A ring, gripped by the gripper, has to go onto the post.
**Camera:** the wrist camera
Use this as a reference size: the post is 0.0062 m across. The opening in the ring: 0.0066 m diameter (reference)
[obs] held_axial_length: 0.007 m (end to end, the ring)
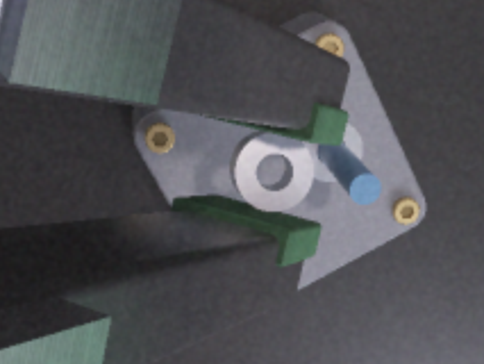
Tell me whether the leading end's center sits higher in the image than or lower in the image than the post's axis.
Higher
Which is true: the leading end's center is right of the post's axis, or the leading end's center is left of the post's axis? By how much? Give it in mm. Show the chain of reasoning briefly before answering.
Leading end at (267, 167), post at (365, 189)
Gap along the axis ≈ 1.3 mm
Pushed straight on, it lands at (265, 165)
Its miss has a component of 99.9 px left
Scale that way ≈ 5.28 px/mm
Offset = 99.9 / 5.28 = 18.9 mm
=> Left, 18.9 mm
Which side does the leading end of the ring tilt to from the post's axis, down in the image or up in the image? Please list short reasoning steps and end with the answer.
Leading end at (267, 167)
10 mm back along its center line: (277, 174)
If it were straight, that would be at (277, 184)
The difference has a component of 9.7 px up in the image
At about 5.6 px/mm, that's 9.7 / 5.6 = 1.7 mm
Its rear end leans asin(1.7 / 10) = 10° that way, so its leading end points down in the image
=> Down
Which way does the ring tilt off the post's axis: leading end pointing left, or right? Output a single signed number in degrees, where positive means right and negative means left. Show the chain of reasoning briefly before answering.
Leading end at (267, 167)
10 mm back along its center line: (277, 174)
If it were straight, that would be at (277, 184)
The difference has a component of 0.9 px right
At about 5.79 px/mm, that's 0.9 / 5.79 = 0.2 mm
Its rear end leans asin(0.2 / 10) = 1° that way, so its leading end points left
=> -1
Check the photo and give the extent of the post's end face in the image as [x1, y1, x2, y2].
[349, 174, 381, 204]
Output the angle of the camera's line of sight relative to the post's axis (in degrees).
25°
